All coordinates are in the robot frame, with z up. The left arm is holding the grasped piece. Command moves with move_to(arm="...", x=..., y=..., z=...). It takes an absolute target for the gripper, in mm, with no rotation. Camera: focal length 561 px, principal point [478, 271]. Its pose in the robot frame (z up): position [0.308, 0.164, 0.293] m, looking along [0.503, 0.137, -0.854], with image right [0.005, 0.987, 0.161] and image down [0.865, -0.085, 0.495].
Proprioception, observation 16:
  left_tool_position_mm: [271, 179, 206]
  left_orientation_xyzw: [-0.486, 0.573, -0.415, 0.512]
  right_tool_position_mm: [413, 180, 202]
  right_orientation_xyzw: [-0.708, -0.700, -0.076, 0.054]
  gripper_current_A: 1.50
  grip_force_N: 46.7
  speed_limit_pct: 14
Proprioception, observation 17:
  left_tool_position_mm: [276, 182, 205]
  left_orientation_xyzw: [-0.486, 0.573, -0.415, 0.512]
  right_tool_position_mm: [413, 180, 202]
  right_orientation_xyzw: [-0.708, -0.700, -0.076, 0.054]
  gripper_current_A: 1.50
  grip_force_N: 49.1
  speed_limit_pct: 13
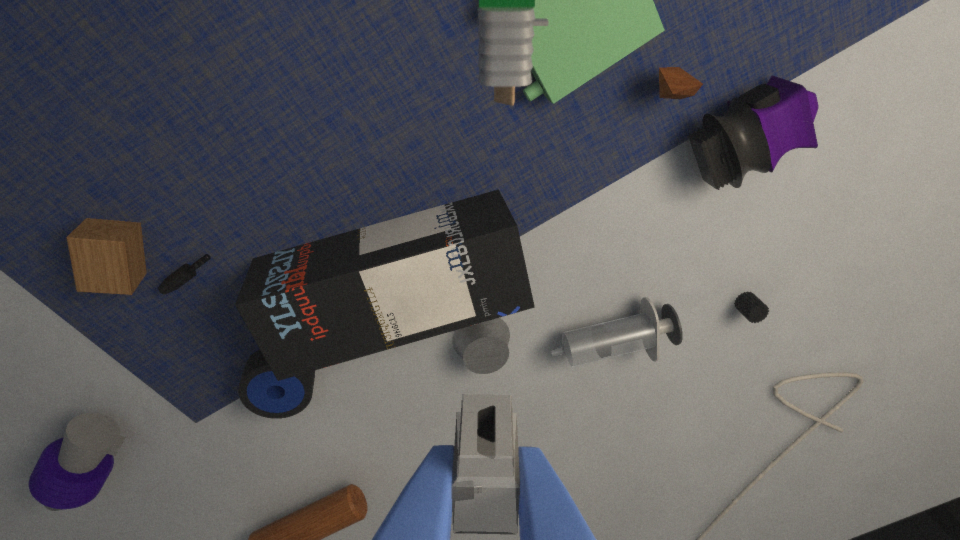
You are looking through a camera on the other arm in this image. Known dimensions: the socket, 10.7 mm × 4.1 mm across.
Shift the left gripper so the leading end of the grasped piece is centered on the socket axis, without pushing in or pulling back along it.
move_to(arm="left", x=276, y=178, z=214)
